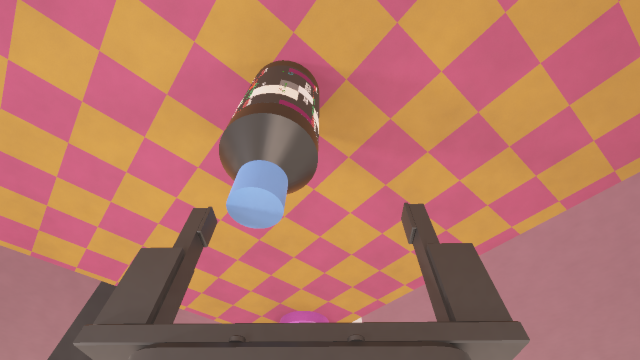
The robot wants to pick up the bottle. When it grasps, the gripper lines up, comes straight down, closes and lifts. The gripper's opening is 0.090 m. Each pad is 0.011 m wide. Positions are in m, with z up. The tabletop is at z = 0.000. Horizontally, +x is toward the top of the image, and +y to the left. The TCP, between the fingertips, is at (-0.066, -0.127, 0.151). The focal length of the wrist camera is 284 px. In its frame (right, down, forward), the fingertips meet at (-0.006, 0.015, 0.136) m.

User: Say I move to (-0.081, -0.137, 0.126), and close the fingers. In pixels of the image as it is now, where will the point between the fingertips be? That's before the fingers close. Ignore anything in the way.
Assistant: (326, 201)

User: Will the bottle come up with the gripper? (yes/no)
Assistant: no

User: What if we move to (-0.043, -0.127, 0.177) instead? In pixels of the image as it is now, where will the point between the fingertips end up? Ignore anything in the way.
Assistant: (303, 217)

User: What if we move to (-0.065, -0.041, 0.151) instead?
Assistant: (128, 209)

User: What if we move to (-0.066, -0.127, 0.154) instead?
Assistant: (307, 216)

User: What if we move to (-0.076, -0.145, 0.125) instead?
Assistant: (341, 193)

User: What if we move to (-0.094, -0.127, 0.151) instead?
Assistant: (309, 250)

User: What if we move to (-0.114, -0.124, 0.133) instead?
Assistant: (306, 247)

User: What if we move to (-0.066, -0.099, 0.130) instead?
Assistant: (256, 184)

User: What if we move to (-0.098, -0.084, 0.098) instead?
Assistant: (250, 191)
